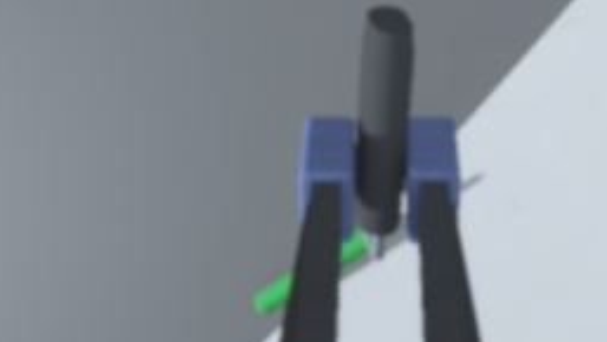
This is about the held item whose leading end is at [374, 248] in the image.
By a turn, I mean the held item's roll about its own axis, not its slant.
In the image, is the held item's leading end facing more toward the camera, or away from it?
Away
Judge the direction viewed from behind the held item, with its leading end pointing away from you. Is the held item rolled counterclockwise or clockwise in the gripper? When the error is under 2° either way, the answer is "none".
Counterclockwise
